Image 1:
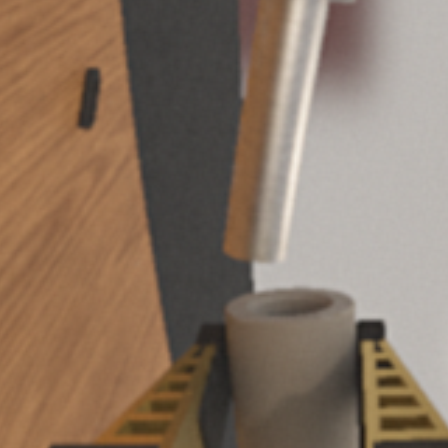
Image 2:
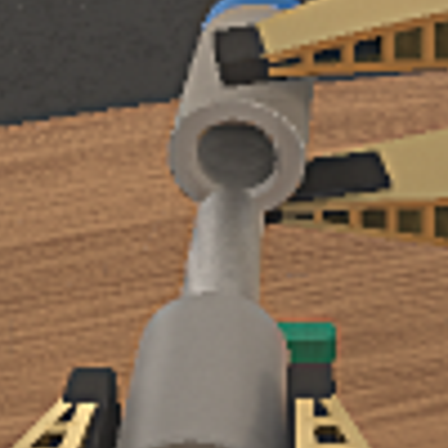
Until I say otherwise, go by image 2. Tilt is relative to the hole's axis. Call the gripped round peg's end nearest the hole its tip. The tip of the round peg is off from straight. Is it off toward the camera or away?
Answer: away
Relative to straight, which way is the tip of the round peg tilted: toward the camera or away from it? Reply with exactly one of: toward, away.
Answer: away
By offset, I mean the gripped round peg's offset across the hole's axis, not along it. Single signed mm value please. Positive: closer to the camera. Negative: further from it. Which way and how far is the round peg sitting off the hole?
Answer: -6.5
